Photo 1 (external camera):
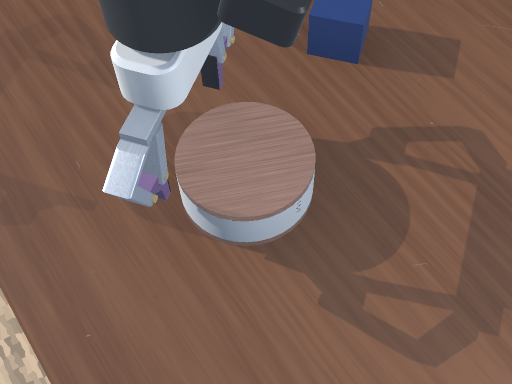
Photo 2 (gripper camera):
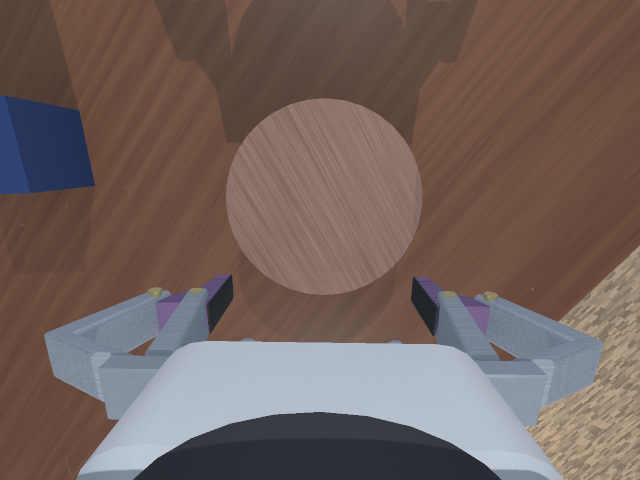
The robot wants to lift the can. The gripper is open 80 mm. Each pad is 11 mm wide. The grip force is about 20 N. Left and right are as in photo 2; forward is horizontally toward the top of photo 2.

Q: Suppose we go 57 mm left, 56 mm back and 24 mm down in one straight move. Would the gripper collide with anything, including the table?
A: No
